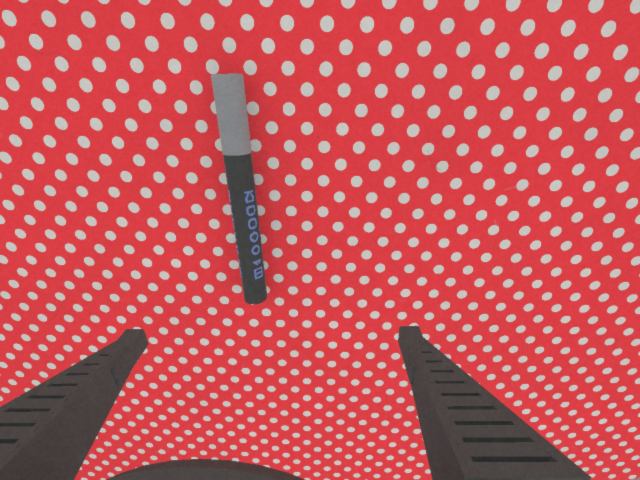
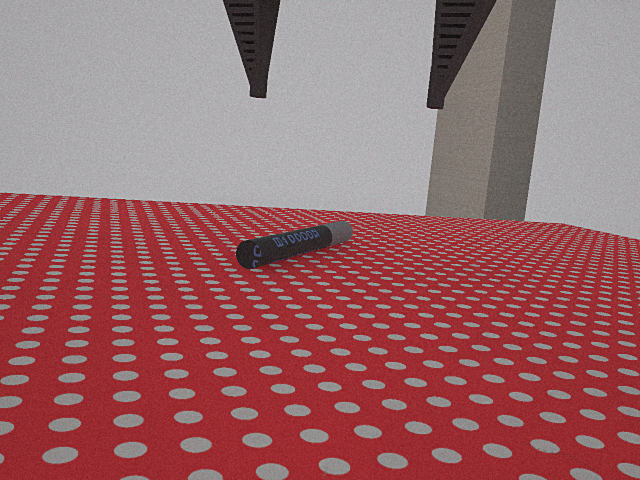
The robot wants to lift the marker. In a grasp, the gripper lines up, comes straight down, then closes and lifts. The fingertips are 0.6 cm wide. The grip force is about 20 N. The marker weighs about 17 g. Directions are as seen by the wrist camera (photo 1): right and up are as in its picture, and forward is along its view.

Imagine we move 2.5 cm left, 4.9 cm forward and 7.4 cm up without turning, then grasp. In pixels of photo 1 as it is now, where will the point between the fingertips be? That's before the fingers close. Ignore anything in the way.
(239, 175)

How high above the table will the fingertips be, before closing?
2.0 cm

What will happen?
The fingers miss it, and close on air.
